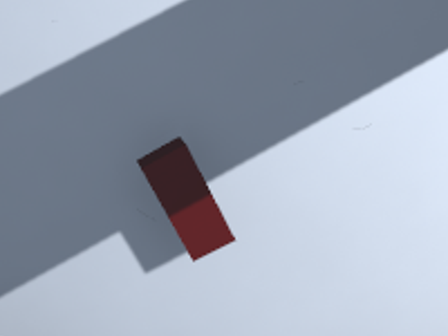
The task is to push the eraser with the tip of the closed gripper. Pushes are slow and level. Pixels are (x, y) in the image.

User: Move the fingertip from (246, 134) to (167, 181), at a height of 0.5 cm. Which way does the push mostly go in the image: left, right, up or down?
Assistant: left

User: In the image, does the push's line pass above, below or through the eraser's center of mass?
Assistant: Above it

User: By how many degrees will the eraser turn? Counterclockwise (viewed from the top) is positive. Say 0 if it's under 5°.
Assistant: 34
